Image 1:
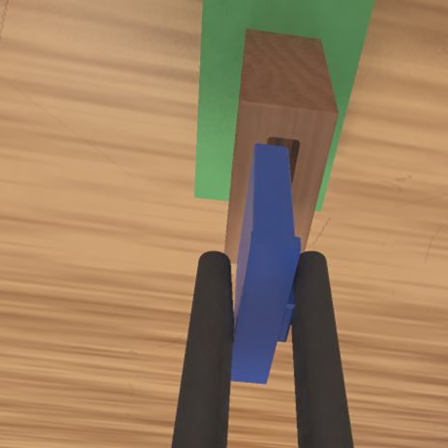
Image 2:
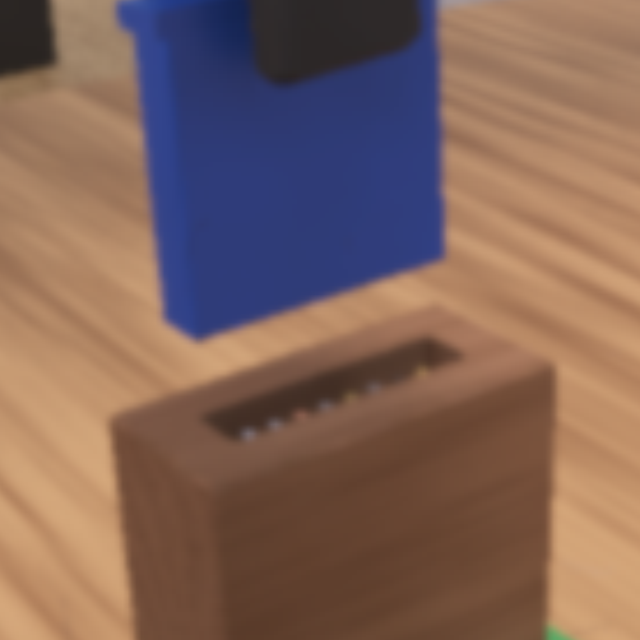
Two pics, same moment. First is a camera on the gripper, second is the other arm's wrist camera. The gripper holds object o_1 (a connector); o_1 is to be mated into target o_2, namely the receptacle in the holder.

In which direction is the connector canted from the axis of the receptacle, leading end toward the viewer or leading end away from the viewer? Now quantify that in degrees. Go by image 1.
1 degree away
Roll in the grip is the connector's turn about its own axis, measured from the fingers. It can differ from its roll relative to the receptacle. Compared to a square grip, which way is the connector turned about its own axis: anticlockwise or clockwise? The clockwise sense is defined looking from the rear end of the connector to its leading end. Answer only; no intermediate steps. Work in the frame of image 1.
clockwise
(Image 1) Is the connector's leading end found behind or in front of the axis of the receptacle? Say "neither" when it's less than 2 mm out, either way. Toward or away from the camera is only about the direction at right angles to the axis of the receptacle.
in front
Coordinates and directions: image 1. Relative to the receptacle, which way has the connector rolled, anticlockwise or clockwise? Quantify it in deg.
1 degree clockwise
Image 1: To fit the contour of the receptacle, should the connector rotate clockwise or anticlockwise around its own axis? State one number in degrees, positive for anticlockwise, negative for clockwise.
1
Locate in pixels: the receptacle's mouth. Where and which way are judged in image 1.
[274, 198]
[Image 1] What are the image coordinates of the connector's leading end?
[260, 210]
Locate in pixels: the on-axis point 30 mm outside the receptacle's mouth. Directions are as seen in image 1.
[276, 319]
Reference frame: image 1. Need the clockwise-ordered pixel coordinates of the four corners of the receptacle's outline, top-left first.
[267, 136], [300, 140], [279, 249], [251, 246]
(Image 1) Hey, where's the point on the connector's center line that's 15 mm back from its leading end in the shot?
[259, 272]
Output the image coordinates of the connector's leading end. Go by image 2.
[308, 290]
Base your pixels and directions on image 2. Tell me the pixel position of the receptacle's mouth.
[337, 385]
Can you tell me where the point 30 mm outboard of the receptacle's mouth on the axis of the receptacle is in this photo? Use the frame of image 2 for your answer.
[321, 25]
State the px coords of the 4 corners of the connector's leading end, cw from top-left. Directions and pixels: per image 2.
[161, 323], [409, 242], [448, 261], [195, 345]
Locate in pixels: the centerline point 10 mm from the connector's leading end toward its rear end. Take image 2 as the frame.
[300, 166]
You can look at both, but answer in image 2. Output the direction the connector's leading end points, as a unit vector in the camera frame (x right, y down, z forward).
[0.06, 0.85, 0.52]
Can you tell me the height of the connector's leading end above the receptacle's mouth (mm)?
11
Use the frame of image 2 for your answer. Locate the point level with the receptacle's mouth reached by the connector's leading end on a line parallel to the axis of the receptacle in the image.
[315, 414]
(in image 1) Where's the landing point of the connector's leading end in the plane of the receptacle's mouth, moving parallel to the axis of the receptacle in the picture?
[260, 175]
